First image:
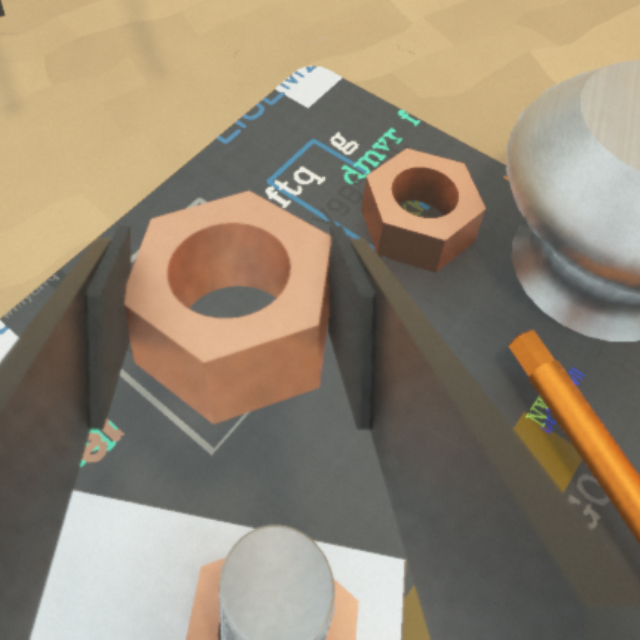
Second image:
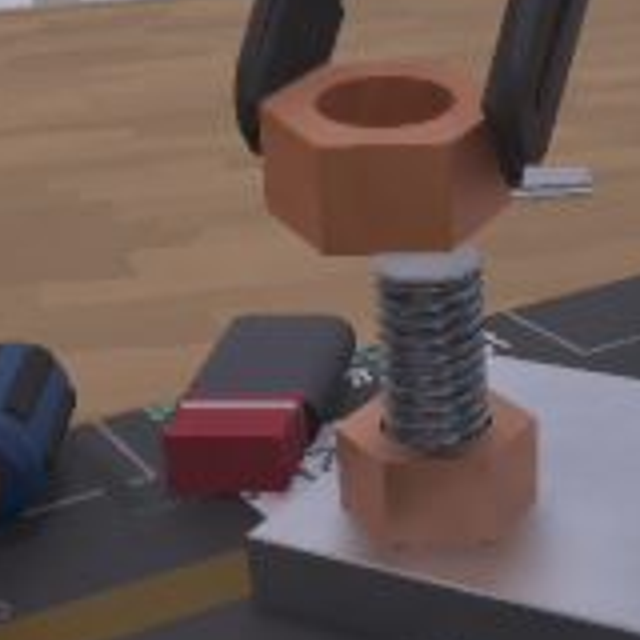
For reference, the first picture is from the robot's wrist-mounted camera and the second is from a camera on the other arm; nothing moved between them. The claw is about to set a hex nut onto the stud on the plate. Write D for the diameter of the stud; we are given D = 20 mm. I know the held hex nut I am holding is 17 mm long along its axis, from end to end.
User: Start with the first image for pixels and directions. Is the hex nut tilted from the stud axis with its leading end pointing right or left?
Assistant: Right

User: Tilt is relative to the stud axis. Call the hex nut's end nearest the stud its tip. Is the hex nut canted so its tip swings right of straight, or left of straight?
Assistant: Right

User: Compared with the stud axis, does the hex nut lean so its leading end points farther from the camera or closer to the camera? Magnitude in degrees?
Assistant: Closer, 6°

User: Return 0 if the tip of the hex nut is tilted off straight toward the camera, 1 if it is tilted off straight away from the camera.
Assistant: 0

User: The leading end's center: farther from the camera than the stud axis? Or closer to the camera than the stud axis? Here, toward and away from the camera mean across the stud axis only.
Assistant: Farther

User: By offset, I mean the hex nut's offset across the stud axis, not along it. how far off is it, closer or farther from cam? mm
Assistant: farther, 34.5 mm

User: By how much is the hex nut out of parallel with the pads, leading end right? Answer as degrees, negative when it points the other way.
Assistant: 4
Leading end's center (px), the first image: x=235, y=331
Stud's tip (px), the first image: x=277, y=584
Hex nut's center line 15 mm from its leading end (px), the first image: x=229, y=275
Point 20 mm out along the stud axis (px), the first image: x=282, y=542
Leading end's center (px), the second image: x=388, y=208
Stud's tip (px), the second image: x=426, y=259
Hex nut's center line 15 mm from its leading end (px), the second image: x=385, y=114
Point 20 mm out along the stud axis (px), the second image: x=420, y=147
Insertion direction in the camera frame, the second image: [0.06, 0.90, 0.43]
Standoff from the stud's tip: 20.7 mm
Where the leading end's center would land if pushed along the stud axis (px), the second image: x=396, y=335
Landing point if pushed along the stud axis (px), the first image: x=235, y=386

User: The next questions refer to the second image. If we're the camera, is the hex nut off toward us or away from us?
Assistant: toward us
